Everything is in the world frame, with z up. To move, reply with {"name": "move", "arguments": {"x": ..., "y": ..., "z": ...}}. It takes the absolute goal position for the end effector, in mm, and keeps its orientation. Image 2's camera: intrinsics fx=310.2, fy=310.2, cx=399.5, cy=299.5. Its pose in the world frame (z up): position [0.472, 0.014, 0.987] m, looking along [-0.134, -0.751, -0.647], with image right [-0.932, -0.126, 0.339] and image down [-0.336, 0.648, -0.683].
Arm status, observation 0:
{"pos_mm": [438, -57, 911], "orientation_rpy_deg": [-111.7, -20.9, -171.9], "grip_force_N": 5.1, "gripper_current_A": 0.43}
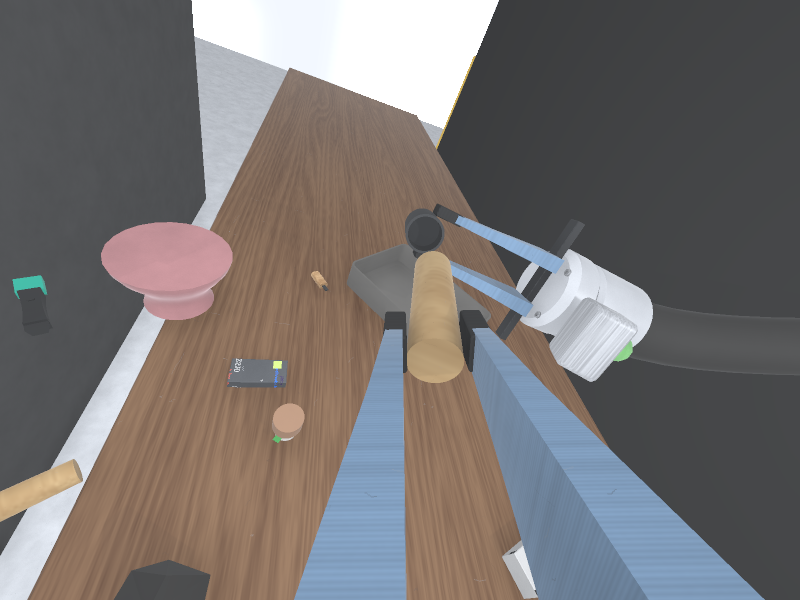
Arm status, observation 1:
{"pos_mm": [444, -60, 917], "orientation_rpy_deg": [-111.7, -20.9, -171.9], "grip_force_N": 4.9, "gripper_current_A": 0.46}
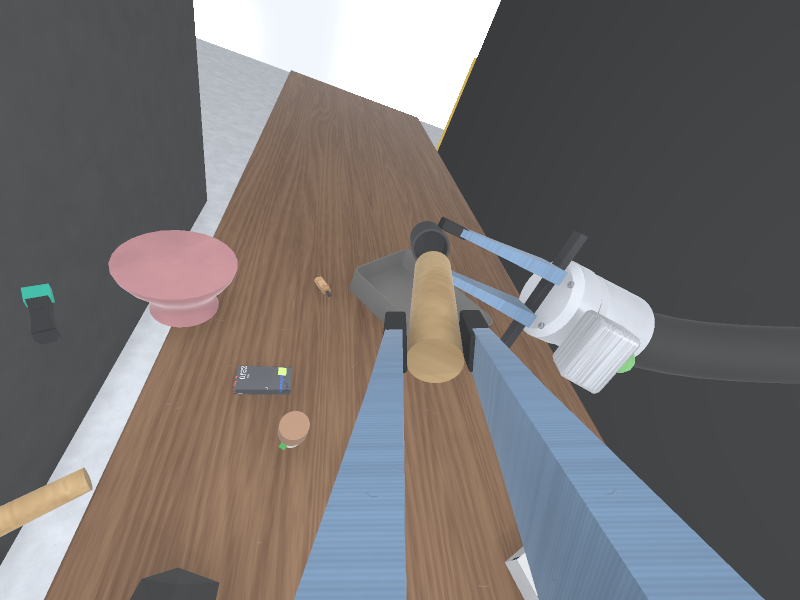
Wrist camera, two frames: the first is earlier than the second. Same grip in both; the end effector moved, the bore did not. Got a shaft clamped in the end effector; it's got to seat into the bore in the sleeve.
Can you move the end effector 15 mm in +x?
{"name": "move", "arguments": {"x": 459, "y": -60, "z": 917}}
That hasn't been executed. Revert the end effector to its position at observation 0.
{"name": "move", "arguments": {"x": 438, "y": -57, "z": 911}}
